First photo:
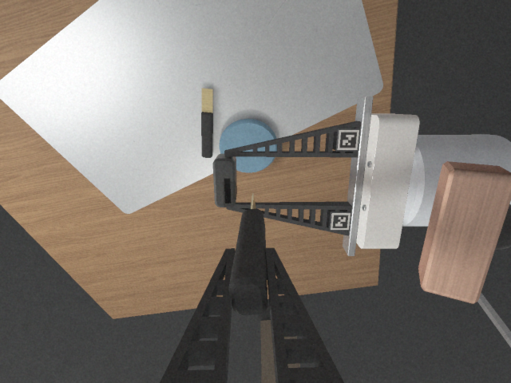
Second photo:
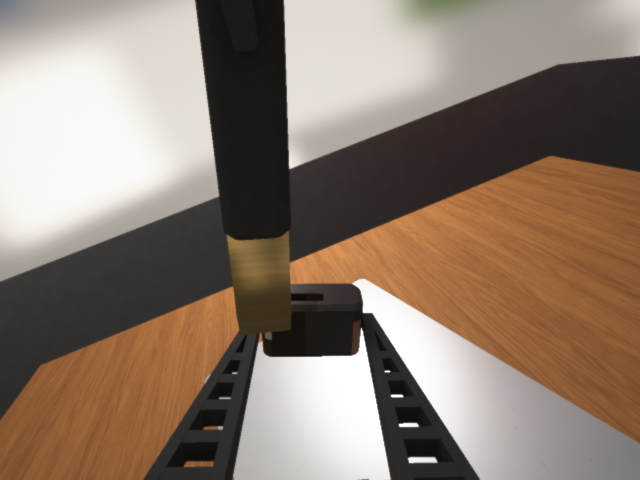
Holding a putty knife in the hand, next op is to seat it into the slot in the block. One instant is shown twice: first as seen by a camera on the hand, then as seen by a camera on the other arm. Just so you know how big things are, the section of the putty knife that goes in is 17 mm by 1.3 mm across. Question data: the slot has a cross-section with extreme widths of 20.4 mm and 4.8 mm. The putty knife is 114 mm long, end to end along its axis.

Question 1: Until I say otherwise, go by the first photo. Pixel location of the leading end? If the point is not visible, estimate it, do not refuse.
(254, 202)

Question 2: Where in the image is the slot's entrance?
(227, 191)

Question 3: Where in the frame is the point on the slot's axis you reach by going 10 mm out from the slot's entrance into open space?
(226, 194)

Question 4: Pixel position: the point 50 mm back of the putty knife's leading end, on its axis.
(252, 230)

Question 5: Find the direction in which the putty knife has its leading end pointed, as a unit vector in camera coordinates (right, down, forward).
[0.02, -0.30, 0.95]

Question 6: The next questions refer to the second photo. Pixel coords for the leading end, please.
(265, 331)

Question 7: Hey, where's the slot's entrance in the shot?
(296, 297)

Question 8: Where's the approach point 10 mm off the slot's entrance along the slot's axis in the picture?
(296, 275)

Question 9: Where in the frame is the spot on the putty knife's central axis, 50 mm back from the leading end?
(254, 181)

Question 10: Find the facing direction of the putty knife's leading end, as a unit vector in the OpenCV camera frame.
[-0.01, 0.91, 0.42]

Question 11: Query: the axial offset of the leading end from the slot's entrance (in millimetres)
2.2 mm

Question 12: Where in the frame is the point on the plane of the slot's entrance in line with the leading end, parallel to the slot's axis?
(266, 337)

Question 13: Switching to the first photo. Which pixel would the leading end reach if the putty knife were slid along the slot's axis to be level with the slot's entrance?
(254, 201)

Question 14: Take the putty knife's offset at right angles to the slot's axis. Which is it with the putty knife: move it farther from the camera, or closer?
Move it closer to the camera, 6.9 mm.

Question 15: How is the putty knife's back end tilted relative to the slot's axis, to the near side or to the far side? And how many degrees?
0°

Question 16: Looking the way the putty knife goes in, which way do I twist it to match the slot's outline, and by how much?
Clockwise, 9°

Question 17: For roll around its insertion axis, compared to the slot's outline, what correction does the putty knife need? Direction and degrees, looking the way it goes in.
Clockwise 9°

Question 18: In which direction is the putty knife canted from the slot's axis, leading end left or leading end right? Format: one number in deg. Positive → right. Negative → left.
+2

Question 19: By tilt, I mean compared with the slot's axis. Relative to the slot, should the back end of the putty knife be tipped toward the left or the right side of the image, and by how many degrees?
Toward the right side, 2 degrees

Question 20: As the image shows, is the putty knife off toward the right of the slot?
Yes

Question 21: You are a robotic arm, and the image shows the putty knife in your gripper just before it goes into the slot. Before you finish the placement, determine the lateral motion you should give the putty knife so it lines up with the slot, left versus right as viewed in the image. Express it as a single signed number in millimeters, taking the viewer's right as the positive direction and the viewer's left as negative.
-22.2 mm

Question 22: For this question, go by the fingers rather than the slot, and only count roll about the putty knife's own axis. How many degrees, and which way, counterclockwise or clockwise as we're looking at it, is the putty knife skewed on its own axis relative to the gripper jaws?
9 degrees counterclockwise
